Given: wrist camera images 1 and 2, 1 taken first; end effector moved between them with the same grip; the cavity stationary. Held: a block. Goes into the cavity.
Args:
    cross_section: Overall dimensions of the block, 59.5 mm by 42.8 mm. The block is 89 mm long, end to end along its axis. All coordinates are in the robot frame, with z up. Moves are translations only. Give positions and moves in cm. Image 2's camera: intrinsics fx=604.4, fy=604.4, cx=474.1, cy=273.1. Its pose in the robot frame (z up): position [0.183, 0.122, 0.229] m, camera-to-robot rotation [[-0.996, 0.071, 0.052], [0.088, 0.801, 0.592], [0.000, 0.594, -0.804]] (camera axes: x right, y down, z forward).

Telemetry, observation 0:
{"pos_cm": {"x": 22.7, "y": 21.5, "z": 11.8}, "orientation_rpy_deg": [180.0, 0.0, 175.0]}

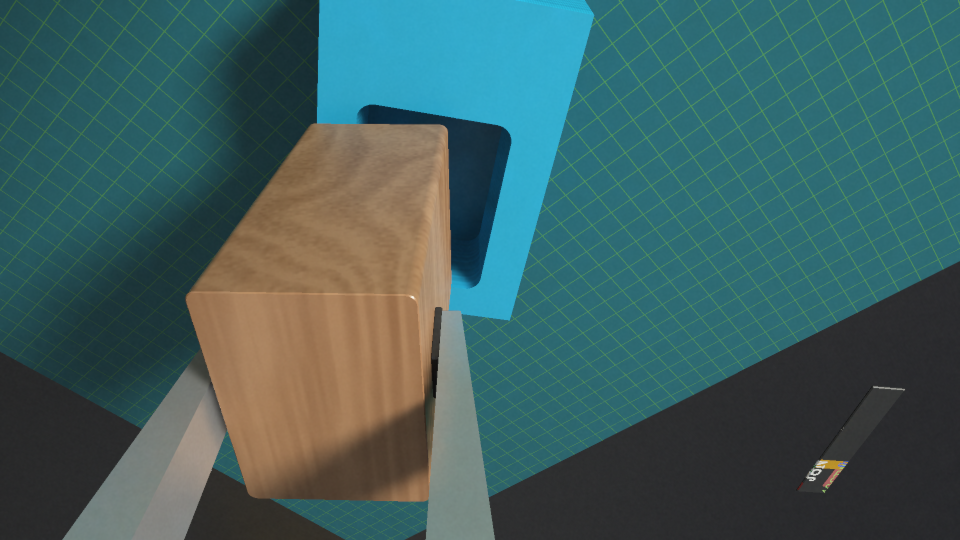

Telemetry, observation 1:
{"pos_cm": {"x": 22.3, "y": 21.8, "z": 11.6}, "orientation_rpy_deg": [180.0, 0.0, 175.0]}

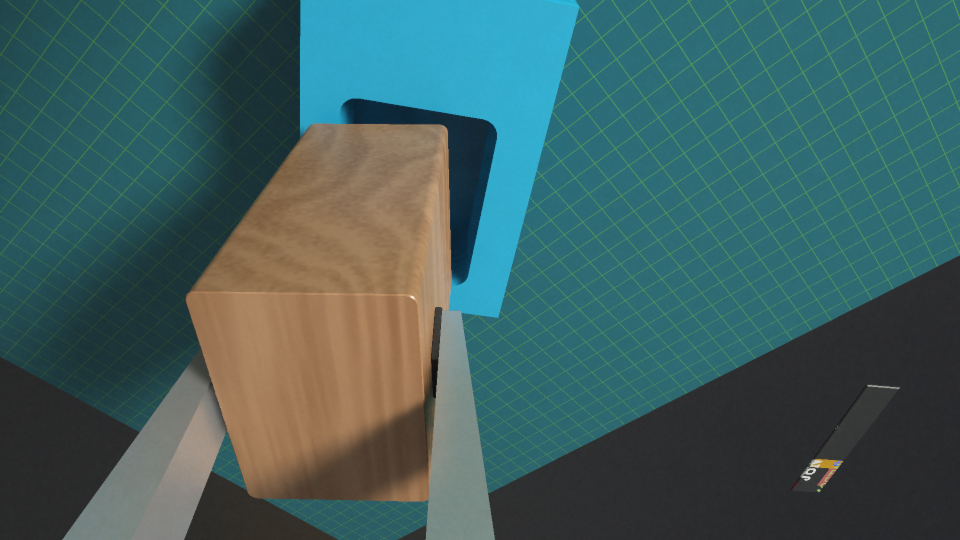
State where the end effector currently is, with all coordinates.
{"x": 22.3, "y": 21.8, "z": 11.6}

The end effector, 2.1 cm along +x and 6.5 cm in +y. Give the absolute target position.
{"x": 24.4, "y": 28.3, "z": 11.6}

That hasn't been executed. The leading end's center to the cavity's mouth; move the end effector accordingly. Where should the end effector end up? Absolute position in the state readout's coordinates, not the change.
{"x": 21.6, "y": 21.9, "z": 10.9}
